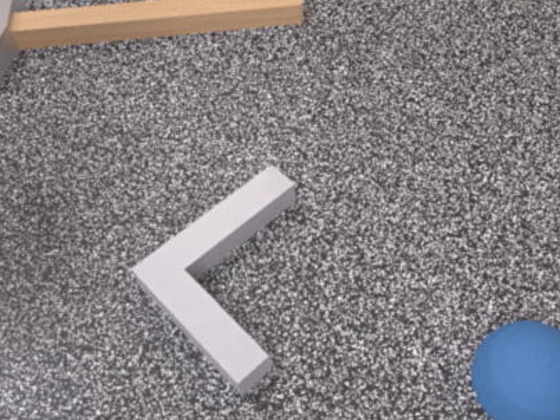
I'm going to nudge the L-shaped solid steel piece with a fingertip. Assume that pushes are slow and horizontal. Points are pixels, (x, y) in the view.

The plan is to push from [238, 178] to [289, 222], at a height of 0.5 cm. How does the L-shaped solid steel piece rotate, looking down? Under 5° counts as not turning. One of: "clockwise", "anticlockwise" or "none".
clockwise
